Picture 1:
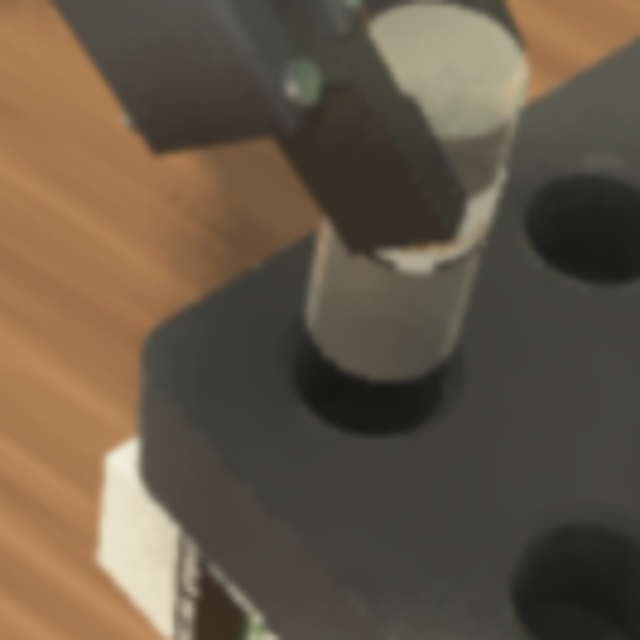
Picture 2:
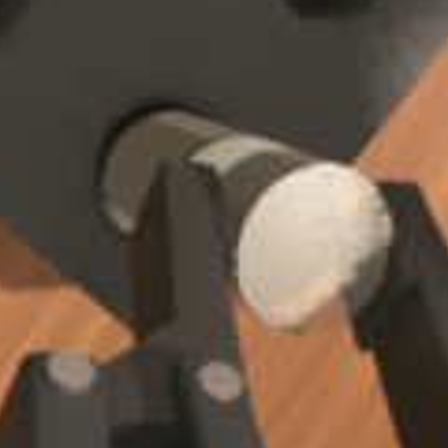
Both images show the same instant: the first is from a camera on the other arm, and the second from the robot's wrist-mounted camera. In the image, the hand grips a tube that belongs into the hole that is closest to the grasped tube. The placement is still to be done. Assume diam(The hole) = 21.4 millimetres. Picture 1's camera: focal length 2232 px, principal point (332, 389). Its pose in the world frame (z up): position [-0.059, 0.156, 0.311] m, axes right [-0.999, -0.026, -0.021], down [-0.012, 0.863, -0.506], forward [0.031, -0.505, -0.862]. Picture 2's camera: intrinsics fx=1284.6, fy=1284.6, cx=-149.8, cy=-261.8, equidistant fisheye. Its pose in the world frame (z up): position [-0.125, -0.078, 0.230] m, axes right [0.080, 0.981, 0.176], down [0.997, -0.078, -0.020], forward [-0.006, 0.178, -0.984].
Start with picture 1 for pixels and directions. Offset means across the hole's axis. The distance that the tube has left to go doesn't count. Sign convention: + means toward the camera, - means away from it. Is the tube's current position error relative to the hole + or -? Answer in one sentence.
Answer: The error is -.
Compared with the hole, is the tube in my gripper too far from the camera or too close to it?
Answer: It's too far from the camera.
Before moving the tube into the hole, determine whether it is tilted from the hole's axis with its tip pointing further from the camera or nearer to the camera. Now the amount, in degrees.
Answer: 3 degrees further
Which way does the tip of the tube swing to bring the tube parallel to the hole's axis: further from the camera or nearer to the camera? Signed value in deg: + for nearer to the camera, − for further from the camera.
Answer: 3
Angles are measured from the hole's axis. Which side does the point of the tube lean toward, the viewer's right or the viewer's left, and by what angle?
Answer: The viewer's left, 2°
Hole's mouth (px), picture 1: (371, 365)
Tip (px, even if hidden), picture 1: (381, 321)
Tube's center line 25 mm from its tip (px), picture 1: (408, 207)
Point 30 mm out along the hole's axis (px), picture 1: (396, 223)
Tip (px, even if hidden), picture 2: (164, 177)
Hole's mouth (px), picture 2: (164, 169)
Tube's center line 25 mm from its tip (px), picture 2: (229, 208)
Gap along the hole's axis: 7.1 mm
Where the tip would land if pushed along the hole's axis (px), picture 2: (151, 168)
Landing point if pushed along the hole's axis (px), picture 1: (375, 352)
